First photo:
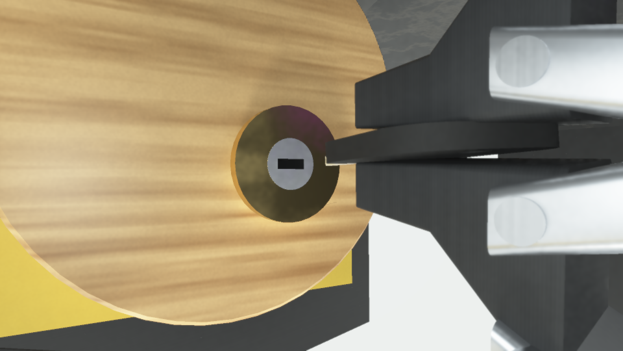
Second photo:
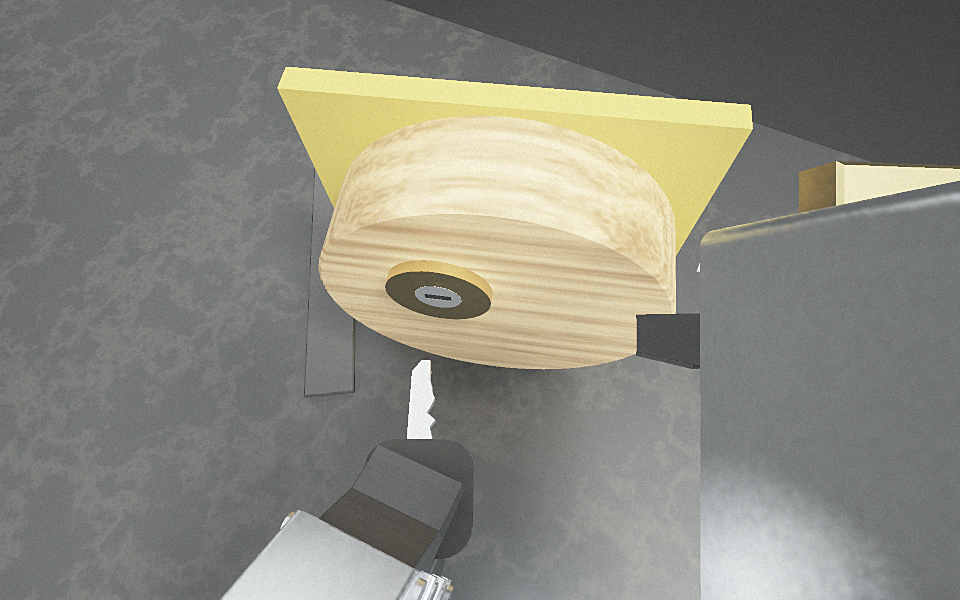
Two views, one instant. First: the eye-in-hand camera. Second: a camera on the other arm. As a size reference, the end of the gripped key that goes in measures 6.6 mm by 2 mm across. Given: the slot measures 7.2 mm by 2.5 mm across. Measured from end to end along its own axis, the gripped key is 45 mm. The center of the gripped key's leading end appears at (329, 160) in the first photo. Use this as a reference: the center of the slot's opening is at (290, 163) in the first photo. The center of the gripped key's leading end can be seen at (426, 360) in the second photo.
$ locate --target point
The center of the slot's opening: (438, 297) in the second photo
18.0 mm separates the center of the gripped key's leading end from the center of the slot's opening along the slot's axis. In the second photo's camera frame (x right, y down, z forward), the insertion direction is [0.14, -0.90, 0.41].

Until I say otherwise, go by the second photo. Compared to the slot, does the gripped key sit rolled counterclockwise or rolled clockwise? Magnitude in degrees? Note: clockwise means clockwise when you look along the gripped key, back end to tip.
2° counterclockwise
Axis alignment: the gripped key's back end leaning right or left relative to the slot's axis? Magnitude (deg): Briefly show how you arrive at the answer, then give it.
Tip at (426, 360)
20 mm back along its center line: (421, 441)
If it were straight, that would be at (411, 440)
The difference has a component of 10.0 px right
At about 4.2 px/mm, that's 10.0 / 4.2 = 2.4 mm
Its back end leans asin(2.4 / 20) = 7° that way, so its tip points left
So: 7° right
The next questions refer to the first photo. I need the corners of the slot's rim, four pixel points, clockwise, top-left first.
(277, 158), (303, 159), (303, 169), (277, 169)
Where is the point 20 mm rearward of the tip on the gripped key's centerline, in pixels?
(382, 153)
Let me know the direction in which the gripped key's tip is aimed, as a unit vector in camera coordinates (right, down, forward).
[-0.39, 0.03, 0.92]
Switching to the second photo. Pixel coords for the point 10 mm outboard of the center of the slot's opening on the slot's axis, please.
(431, 331)
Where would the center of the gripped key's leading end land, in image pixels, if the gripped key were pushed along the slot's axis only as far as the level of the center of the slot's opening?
(438, 297)
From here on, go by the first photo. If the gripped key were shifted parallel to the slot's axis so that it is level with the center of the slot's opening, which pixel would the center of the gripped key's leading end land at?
(290, 164)
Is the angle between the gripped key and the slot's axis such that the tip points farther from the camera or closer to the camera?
farther
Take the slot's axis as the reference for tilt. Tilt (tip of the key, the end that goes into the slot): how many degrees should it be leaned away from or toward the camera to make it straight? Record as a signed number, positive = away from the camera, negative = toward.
-7°
